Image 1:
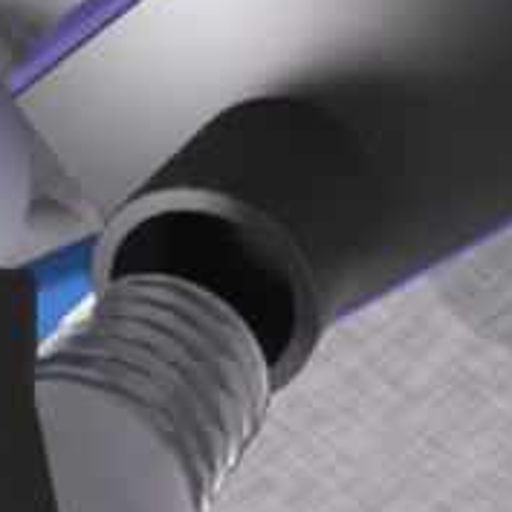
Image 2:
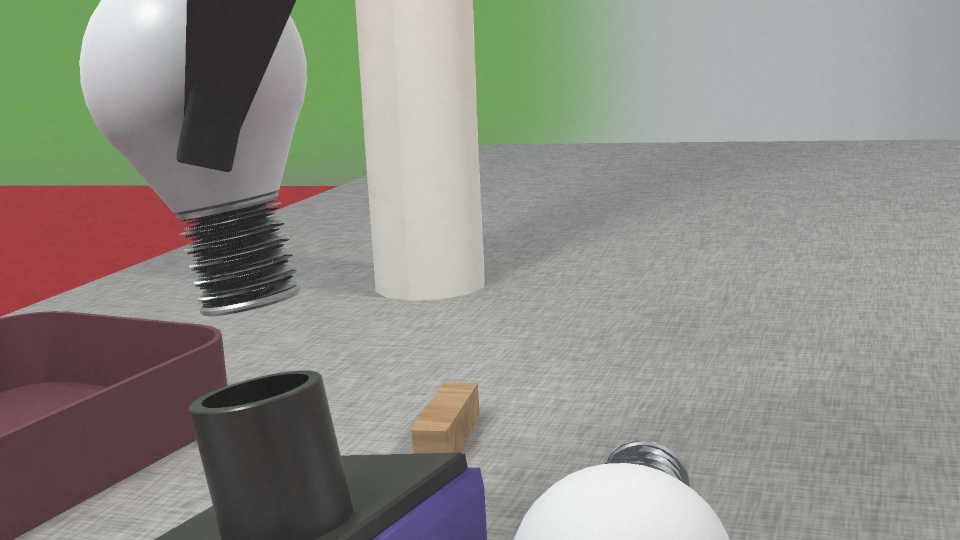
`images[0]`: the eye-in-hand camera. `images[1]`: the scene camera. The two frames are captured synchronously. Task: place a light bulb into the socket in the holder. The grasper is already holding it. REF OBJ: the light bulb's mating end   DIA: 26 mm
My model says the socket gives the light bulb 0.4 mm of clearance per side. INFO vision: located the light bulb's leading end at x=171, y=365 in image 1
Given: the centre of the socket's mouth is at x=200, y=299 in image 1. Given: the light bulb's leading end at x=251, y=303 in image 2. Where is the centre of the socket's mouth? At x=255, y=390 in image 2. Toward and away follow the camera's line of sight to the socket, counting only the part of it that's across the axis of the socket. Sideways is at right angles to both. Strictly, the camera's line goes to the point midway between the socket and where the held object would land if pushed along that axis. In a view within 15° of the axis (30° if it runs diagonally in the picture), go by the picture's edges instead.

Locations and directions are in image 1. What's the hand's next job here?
Shift the light bulb 2.2 mm to the left and 4.8 mm away from the viewer. Then guide it straight in.
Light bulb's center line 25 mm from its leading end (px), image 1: x=79, y=484
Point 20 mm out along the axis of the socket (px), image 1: x=140, y=375
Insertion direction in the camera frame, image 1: [0.36, -0.30, 0.88]
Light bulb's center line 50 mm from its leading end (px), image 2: x=203, y=103
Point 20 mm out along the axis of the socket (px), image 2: x=236, y=311
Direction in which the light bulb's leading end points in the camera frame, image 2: [0.20, 0.97, 0.14]
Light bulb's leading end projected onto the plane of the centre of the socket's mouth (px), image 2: x=270, y=383
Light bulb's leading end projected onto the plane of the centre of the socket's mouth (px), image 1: x=231, y=286
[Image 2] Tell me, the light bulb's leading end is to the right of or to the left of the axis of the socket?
Right
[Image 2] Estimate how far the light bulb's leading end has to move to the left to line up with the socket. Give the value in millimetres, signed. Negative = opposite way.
+4.0
